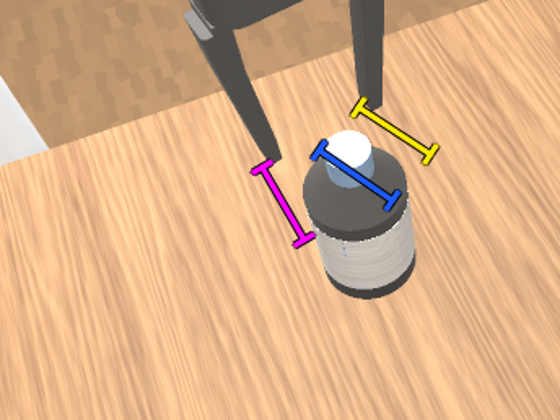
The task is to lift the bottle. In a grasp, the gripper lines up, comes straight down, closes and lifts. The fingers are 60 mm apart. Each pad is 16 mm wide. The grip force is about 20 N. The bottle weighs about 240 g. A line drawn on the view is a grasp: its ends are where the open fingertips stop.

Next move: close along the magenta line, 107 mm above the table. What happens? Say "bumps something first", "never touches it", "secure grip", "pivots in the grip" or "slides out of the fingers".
never touches it
